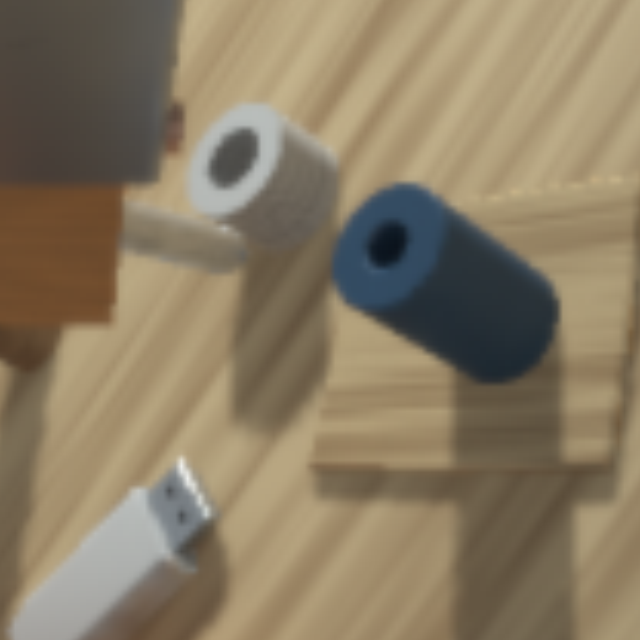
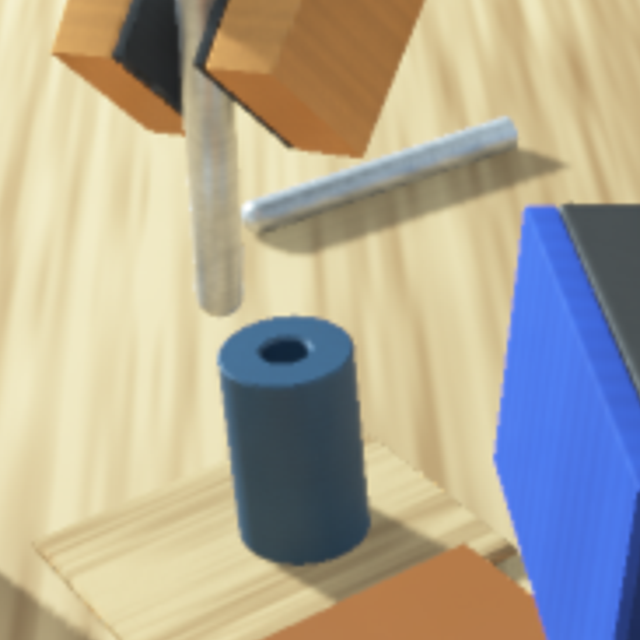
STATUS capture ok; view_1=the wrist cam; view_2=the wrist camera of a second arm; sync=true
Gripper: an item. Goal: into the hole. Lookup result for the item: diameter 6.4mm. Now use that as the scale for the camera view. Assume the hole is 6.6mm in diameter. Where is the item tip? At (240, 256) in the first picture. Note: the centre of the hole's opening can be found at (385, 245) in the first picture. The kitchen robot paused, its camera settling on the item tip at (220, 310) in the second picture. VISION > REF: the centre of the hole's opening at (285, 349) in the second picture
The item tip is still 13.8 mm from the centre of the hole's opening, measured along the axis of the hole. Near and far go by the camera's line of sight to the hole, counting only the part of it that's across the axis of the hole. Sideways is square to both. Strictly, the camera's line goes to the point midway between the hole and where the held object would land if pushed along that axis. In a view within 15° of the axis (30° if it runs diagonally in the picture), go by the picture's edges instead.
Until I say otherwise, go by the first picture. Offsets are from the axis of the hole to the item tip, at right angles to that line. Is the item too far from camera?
Yes
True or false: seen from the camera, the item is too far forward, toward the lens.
False
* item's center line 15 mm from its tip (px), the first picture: (152, 232)
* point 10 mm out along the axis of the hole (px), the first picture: (338, 214)
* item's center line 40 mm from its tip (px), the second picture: (206, 58)
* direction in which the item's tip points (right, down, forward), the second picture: [0.09, 0.74, 0.66]
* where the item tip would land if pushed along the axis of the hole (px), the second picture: (231, 399)
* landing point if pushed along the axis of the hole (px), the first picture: (307, 295)
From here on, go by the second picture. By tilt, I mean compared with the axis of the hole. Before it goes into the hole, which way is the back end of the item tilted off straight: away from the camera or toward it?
The back end is tilted 12° toward the camera.
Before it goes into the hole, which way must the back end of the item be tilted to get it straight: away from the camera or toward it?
The back end must be tilted 12° away from the camera.
